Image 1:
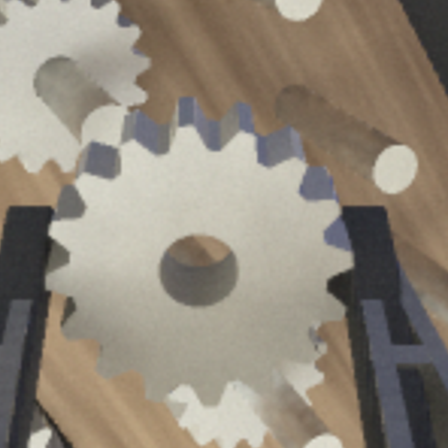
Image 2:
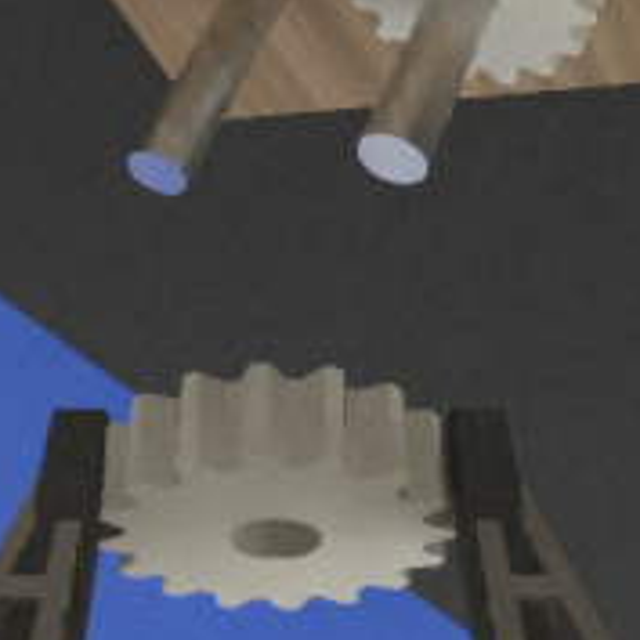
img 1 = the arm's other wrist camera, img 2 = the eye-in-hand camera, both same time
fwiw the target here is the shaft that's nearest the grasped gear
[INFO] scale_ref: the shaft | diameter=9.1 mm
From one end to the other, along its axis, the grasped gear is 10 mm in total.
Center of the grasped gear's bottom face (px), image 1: [198, 232]
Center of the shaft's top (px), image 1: [108, 132]
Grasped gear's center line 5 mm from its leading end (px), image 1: [198, 252]
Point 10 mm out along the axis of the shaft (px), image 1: [128, 152]
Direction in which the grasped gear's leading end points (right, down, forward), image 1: [0.00, -0.22, 0.98]
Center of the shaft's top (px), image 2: [392, 159]
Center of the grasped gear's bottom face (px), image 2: [276, 452]
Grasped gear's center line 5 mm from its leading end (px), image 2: [276, 497]
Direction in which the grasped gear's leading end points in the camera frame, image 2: [0.00, -0.74, 0.67]
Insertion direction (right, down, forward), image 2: [0.37, -0.72, 0.59]
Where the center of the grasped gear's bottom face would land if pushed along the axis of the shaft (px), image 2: [399, 162]
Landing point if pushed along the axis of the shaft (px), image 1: [102, 131]
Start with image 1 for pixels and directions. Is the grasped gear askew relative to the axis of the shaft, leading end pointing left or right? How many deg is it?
22° right
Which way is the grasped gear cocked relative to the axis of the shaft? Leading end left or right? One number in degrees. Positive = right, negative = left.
22
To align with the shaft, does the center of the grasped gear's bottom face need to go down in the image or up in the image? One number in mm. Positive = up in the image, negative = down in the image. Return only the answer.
0
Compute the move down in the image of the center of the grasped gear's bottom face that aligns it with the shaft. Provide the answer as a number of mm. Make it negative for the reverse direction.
0
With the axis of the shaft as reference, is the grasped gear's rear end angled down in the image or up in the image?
Down
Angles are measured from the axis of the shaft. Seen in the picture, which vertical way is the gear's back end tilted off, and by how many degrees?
Down, 3°
